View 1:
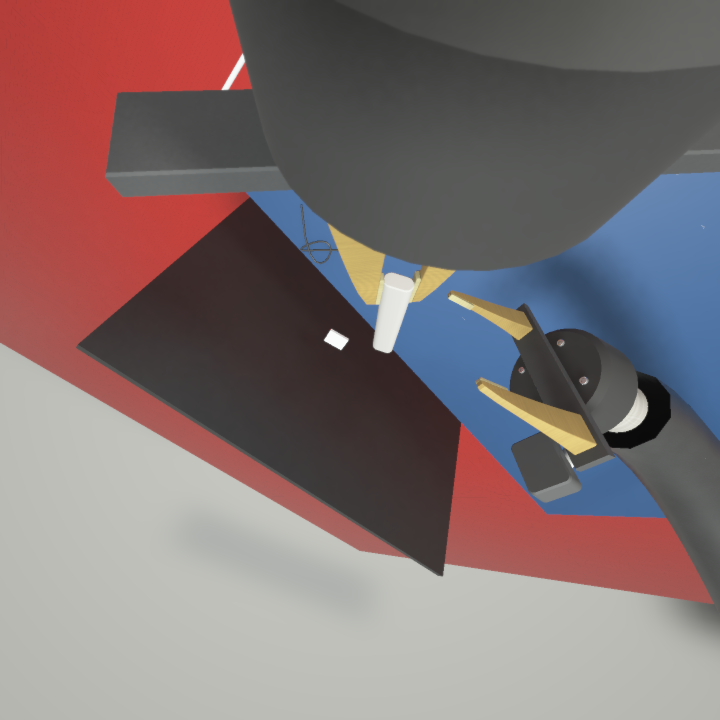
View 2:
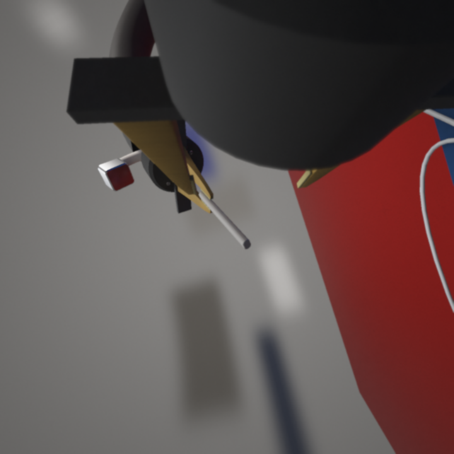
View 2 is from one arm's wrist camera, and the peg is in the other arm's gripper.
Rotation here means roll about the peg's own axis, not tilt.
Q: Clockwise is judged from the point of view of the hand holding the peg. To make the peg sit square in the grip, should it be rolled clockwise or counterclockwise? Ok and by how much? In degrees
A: 24 degrees counterclockwise
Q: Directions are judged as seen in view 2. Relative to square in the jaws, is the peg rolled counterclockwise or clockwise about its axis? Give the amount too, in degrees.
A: 24 degrees counterclockwise
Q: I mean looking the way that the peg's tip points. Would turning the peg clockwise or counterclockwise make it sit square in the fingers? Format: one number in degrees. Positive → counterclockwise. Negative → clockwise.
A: 24
